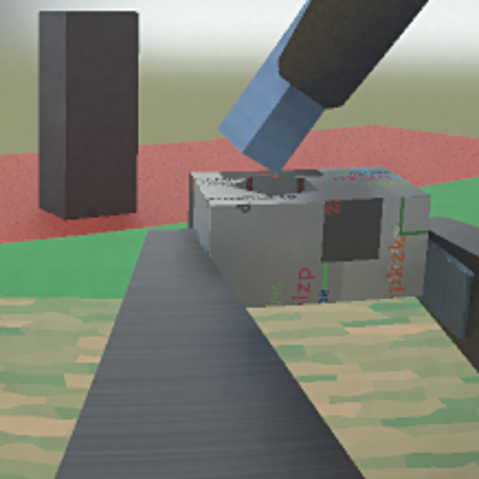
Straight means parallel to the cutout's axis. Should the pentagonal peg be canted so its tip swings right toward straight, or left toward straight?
Right

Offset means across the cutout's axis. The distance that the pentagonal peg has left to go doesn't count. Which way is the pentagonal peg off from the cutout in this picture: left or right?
left

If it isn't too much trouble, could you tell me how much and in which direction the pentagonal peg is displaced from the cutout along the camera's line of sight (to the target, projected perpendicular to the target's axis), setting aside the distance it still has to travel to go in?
3.0 mm toward the camera
